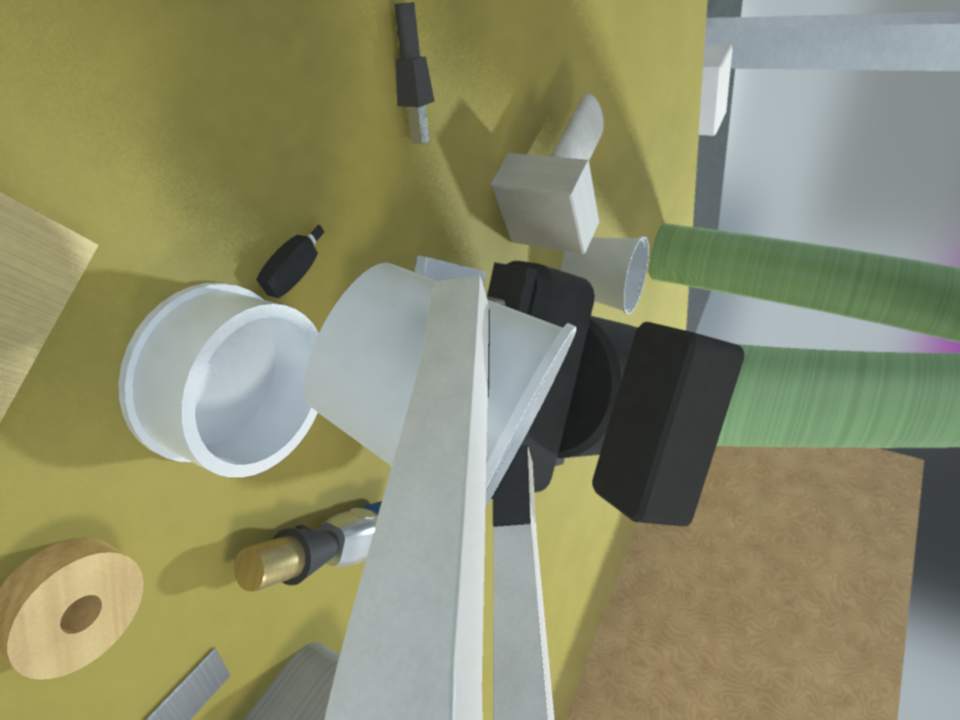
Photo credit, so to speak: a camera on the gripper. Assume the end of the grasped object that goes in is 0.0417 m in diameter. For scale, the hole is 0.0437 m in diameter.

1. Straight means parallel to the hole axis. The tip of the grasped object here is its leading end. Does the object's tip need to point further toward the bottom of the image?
Yes
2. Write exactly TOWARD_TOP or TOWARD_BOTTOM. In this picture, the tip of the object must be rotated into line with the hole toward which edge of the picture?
TOWARD_BOTTOM
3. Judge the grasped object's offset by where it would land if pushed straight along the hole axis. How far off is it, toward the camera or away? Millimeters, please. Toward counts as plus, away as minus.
+7.6 mm
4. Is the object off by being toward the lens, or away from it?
Toward the lens, 7.6 mm.
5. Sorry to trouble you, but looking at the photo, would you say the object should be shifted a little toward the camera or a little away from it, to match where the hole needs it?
away
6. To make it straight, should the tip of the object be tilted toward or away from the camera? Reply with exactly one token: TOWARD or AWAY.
AWAY
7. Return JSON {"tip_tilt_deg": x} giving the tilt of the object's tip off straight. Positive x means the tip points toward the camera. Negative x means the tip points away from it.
{"tip_tilt_deg": 17.7}
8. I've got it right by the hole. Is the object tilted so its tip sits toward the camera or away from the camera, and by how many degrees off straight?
Tip toward the camera, 17.7°
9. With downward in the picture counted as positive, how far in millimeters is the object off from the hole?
-21.6 mm
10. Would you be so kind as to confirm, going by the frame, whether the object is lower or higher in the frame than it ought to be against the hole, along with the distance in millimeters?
Higher, 21.6 mm
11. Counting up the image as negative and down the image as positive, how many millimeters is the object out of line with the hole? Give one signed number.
-21.6 mm
